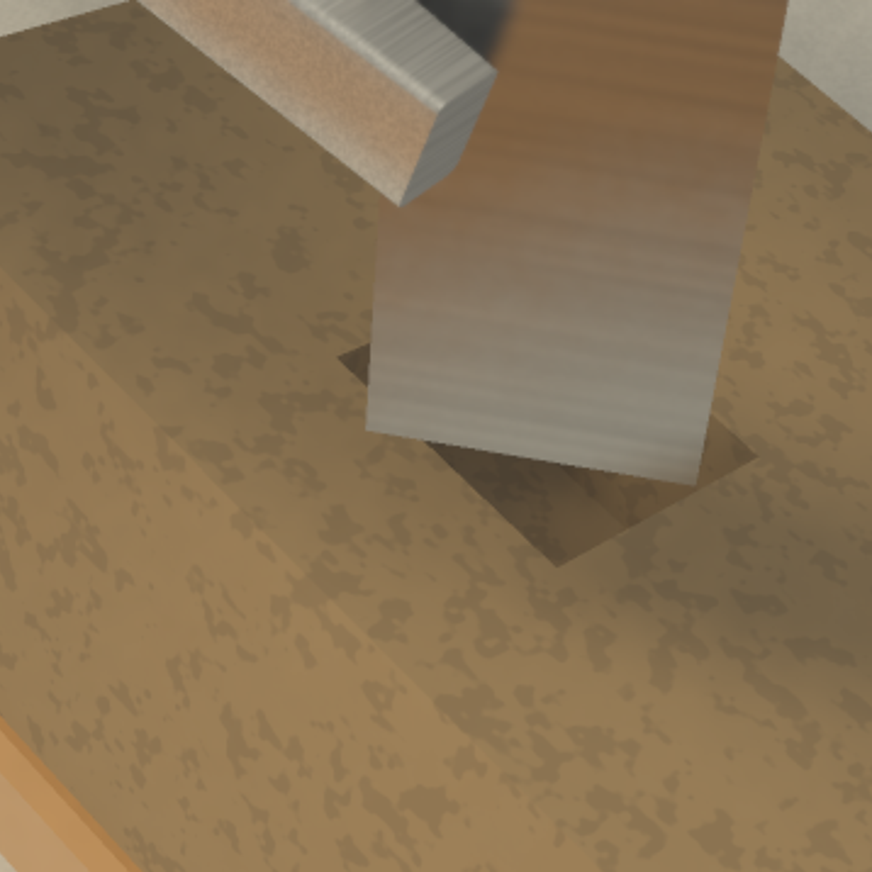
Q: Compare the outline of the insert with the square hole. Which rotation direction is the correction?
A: Clockwise
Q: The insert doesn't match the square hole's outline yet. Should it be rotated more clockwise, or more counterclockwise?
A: It should be rotated more clockwise.
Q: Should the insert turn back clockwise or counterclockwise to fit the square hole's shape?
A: clockwise
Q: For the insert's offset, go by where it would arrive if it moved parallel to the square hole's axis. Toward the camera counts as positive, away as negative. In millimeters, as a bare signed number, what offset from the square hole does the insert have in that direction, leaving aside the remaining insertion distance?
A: 14.7
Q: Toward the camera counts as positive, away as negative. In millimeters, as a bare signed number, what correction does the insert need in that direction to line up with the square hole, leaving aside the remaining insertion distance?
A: -14.7
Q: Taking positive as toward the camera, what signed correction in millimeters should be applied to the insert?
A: -14.7 mm
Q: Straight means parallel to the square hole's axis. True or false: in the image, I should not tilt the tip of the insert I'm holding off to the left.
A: False
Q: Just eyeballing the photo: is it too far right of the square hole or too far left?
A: It's too far left.
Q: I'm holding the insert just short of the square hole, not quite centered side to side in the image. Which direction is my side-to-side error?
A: Leftward.
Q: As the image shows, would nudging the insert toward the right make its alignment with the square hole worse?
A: No
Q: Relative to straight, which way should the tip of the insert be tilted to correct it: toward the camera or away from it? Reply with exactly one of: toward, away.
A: toward
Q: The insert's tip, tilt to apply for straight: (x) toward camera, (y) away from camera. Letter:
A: x
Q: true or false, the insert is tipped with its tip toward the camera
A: false
